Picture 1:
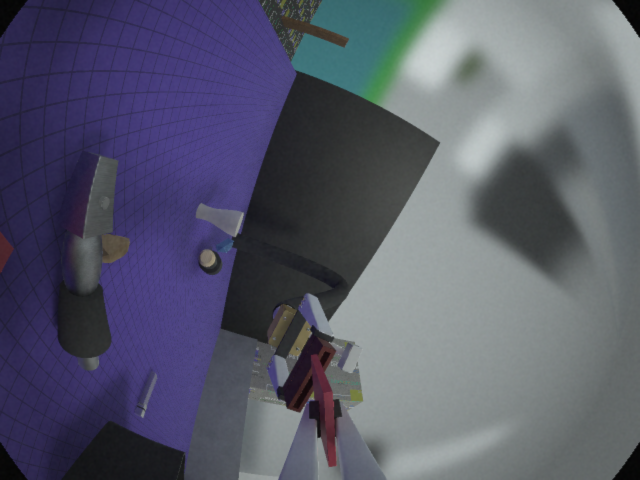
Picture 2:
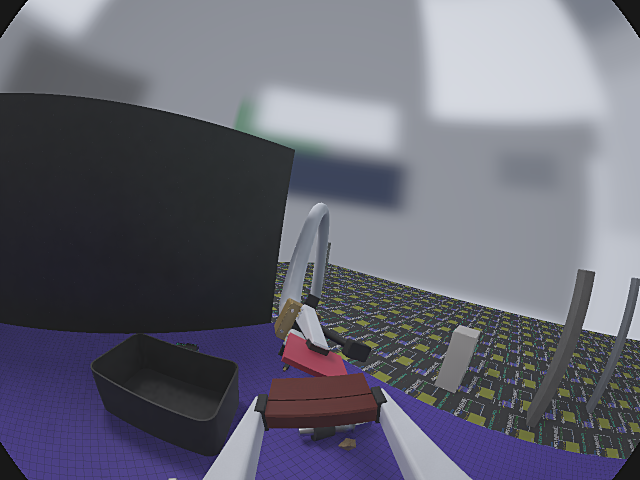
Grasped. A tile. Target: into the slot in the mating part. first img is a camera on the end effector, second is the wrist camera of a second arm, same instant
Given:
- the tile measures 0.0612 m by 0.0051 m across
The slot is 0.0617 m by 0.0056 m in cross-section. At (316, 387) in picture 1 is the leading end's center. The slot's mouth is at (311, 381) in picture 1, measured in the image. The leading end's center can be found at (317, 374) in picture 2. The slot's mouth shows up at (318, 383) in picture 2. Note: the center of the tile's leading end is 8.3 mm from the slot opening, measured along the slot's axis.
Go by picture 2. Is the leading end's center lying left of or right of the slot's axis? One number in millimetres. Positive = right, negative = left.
-0.2
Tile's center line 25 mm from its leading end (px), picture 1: (320, 401)
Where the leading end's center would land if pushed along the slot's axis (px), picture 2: (317, 380)
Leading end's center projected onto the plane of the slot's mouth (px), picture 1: (314, 383)

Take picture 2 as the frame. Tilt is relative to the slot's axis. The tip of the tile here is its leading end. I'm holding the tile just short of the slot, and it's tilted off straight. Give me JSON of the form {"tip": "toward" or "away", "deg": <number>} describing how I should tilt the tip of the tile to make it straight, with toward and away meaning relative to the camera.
{"tip": "away", "deg": 6}
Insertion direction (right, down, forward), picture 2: [0.06, 0.01, -1.00]

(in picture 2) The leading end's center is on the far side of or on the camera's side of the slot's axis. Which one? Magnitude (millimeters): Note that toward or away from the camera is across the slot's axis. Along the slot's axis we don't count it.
3.3 mm to the camera's side

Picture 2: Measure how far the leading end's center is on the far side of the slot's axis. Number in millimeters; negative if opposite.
-3.3

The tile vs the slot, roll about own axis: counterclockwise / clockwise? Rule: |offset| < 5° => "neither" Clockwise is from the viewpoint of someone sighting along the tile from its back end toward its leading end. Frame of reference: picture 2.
Counterclockwise
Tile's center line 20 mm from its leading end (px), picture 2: (316, 364)
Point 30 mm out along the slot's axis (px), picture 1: (318, 399)
